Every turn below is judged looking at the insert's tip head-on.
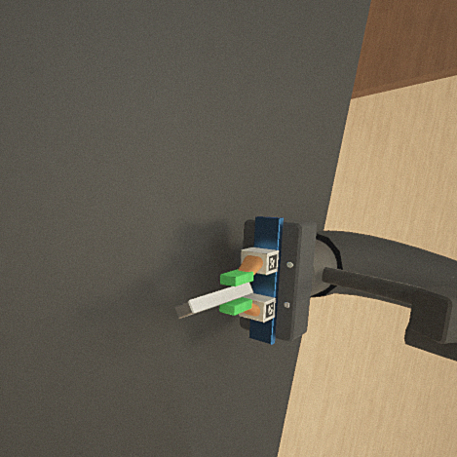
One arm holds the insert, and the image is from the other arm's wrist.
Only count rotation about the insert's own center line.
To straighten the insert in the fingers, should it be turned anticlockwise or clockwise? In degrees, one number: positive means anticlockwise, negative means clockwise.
-29.3
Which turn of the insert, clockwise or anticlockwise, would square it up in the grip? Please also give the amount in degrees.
clockwise, 29.3°
